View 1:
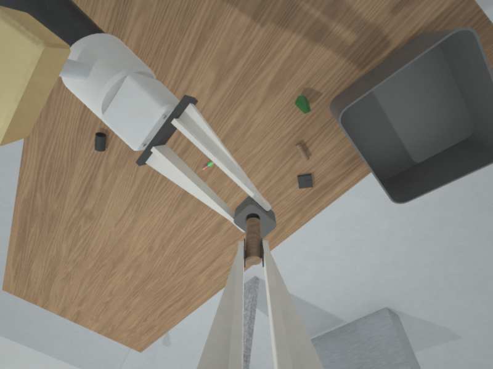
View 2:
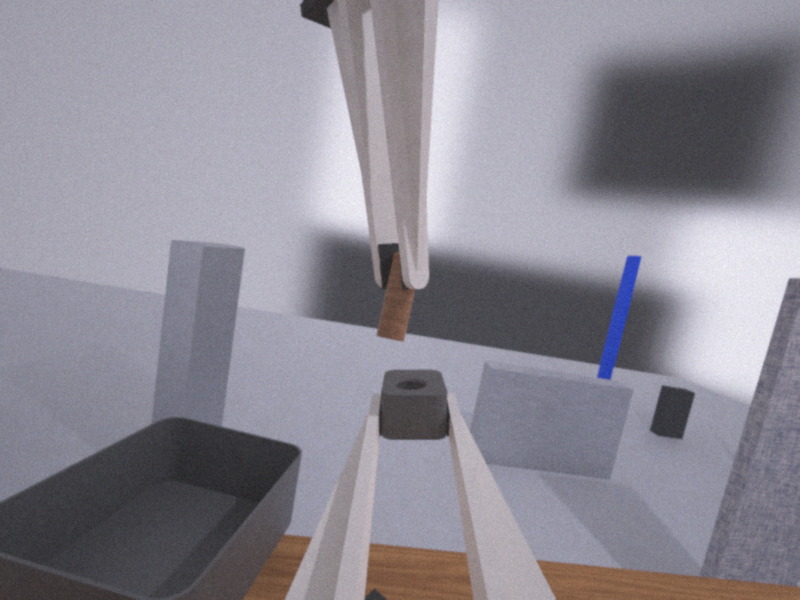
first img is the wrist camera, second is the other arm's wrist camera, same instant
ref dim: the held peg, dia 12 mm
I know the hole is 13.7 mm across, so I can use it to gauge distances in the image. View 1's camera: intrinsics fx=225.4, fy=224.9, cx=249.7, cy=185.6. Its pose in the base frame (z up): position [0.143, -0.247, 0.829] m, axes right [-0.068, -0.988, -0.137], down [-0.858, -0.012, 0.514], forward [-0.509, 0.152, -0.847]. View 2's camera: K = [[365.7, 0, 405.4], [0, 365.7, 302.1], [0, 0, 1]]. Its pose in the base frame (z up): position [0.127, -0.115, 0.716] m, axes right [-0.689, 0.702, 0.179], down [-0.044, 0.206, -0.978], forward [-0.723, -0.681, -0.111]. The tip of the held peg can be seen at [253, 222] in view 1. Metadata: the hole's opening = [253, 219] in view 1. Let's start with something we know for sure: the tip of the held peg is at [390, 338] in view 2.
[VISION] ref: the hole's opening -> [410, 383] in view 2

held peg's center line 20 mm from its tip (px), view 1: [253, 241]
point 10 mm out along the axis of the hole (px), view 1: [253, 225]
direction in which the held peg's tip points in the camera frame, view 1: [0.02, -0.64, 0.77]
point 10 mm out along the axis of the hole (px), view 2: [410, 362]
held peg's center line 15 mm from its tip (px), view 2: [397, 304]
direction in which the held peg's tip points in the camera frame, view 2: [-0.21, 0.97, -0.08]
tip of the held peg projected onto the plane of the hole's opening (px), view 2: [390, 389]
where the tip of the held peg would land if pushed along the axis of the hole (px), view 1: [253, 209]
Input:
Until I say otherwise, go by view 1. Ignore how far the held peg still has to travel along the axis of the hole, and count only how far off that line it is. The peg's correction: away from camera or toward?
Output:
Away from the camera.
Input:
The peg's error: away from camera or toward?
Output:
Toward the camera.
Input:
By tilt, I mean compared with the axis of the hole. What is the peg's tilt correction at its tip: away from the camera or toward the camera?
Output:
The tip needs 16° away from the camera.
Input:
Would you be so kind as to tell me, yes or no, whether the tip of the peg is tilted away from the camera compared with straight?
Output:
No
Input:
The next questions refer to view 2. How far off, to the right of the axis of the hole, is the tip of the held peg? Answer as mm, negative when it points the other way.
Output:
-8.8
